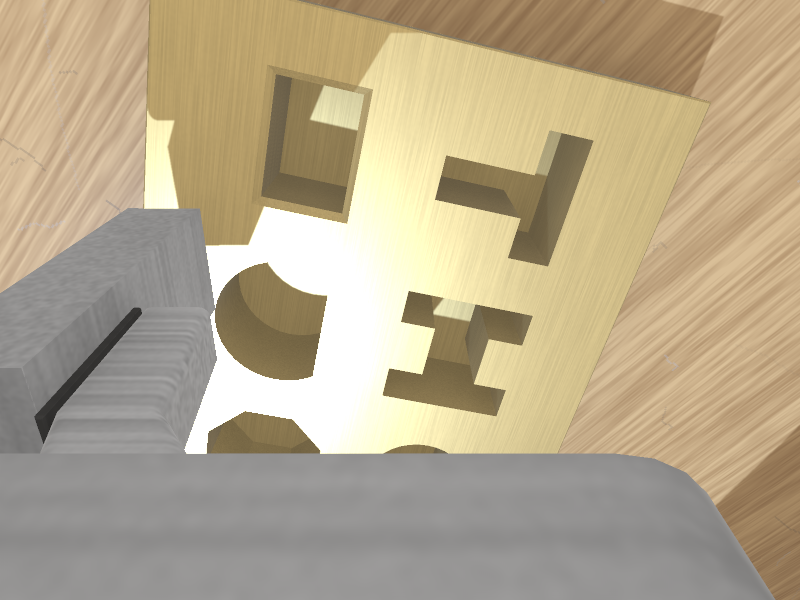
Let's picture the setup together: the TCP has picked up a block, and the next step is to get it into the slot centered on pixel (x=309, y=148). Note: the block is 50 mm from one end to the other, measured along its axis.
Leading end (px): [173, 260]
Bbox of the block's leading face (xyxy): [128, 208, 215, 308]
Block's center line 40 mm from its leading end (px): [45, 390]
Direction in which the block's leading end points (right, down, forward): [0.02, -0.43, 0.90]
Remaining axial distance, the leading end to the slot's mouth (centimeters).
Can't tell exactly from nearly end-on: about 0.50 to 1.70 cm. A look from the side would settle it.
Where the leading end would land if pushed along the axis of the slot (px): [195, 236]
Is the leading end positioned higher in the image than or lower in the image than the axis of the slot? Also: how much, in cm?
Lower, 1.72 cm
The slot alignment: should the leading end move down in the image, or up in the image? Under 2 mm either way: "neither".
Up
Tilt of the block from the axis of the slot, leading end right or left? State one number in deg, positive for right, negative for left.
+1
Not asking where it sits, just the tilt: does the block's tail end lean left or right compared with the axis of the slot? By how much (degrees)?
Left, 1°
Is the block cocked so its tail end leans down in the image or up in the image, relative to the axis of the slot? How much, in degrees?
0°
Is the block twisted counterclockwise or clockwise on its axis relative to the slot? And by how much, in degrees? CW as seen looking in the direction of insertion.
Counterclockwise, 13°
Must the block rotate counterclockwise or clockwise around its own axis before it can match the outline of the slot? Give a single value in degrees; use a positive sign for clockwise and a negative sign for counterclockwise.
+13
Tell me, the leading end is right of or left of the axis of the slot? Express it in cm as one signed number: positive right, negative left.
-2.38
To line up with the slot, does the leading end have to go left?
No
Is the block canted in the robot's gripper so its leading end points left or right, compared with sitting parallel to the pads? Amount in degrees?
Right, 1°
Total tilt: 1°
